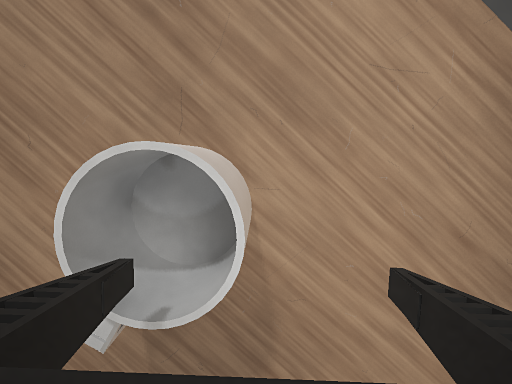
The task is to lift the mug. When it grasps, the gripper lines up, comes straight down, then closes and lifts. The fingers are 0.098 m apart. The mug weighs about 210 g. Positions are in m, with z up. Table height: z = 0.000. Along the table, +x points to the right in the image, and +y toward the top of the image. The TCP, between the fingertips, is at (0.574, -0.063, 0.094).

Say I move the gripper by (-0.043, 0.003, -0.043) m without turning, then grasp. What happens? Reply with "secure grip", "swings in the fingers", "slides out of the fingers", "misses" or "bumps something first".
secure grip

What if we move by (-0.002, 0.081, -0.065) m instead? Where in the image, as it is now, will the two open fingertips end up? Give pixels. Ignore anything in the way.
(170, 90) and (347, 95)

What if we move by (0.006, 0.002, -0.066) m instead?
(188, 229) and (356, 235)

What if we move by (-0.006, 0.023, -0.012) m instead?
(127, 209) and (364, 216)

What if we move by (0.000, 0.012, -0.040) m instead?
(164, 221) and (359, 228)

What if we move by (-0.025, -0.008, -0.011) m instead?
(87, 281) and (317, 290)

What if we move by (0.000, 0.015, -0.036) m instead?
(161, 217) and (361, 224)

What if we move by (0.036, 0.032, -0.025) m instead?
(231, 185) and (452, 191)
